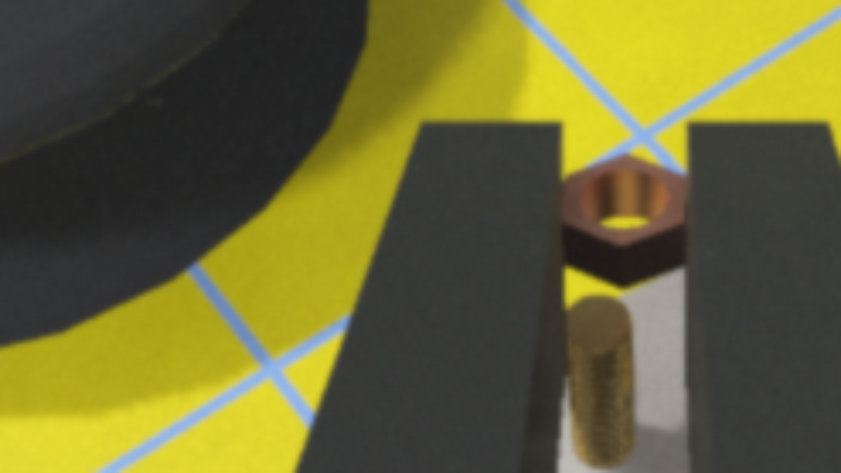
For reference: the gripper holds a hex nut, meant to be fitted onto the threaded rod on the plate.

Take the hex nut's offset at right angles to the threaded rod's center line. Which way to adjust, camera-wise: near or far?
Near.

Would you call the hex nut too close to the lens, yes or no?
No

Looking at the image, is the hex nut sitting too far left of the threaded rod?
No

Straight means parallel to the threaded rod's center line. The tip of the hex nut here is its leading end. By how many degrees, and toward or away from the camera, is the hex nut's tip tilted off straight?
14 degrees, toward the camera.
